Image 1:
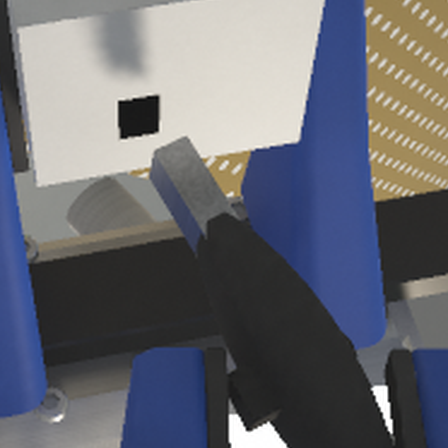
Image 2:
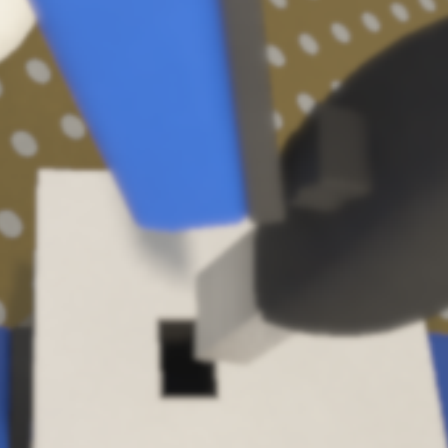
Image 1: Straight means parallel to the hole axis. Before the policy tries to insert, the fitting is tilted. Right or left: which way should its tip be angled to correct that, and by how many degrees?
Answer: Right, 15 degrees
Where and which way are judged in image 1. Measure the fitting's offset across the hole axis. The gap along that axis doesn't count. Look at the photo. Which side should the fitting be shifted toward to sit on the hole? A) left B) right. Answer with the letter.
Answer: A
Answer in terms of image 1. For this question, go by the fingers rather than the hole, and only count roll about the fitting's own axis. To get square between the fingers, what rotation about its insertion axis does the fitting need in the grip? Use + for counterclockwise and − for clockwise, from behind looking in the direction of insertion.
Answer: 5°
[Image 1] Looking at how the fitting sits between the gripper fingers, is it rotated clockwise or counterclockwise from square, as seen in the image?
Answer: Clockwise
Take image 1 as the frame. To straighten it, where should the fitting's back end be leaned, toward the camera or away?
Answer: It should be leaned toward the camera.
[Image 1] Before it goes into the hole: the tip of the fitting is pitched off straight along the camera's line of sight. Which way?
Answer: Toward the lens
